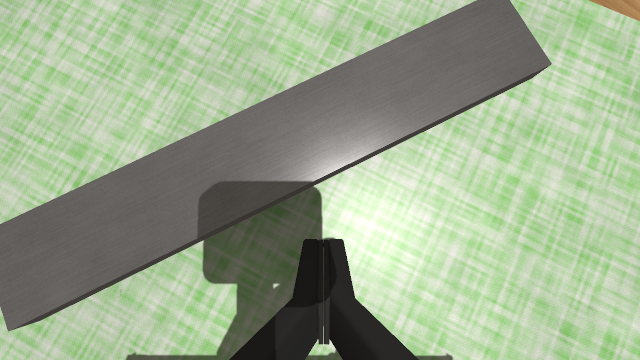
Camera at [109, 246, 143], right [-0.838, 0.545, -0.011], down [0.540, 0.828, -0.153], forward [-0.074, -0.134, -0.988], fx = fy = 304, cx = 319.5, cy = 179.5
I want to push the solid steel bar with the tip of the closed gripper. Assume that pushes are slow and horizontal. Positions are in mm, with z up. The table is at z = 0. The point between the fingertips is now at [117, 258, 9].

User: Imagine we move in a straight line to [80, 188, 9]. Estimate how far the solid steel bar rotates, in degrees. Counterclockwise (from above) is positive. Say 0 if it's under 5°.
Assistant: 19
